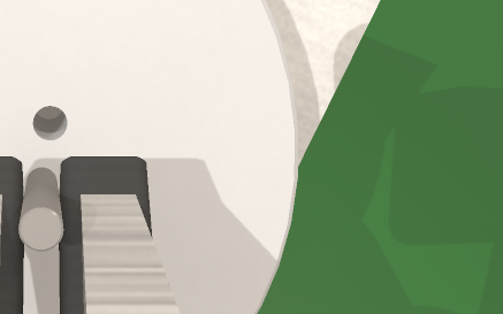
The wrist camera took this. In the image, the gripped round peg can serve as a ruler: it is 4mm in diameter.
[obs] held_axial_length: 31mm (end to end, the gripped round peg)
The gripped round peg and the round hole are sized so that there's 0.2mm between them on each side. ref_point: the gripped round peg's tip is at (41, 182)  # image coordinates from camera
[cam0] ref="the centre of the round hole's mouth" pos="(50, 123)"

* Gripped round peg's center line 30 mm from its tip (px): (41, 227)
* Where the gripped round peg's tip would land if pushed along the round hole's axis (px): (41, 181)

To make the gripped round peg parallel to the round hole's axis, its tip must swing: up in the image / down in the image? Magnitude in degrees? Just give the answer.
Up, 7.0 degrees

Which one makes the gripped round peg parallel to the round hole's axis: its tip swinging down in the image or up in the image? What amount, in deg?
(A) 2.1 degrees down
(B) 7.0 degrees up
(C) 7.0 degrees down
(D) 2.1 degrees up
B

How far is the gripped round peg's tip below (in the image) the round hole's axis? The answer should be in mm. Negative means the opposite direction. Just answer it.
8

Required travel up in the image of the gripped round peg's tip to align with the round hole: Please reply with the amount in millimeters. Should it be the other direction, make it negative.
8
